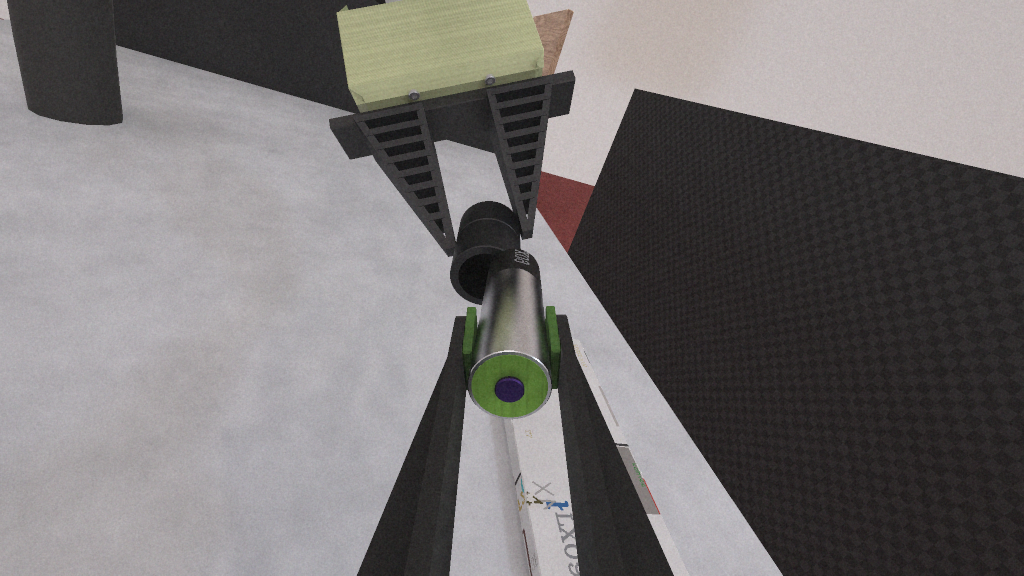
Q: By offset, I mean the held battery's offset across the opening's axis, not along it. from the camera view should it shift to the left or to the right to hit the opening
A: to the left
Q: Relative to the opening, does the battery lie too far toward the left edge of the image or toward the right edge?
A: It lies too far toward the right edge.
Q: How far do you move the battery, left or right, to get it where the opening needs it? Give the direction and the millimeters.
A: 10.3 mm left
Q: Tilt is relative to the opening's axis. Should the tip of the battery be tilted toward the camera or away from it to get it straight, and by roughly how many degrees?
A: Toward the camera, 11°
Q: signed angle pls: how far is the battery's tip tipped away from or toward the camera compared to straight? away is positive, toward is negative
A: +11°
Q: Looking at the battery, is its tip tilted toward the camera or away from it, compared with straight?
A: away
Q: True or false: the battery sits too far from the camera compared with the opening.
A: False
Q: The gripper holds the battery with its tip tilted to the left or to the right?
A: The tip is tilted to the right.
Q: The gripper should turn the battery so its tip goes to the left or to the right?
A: So the tip goes to the left.
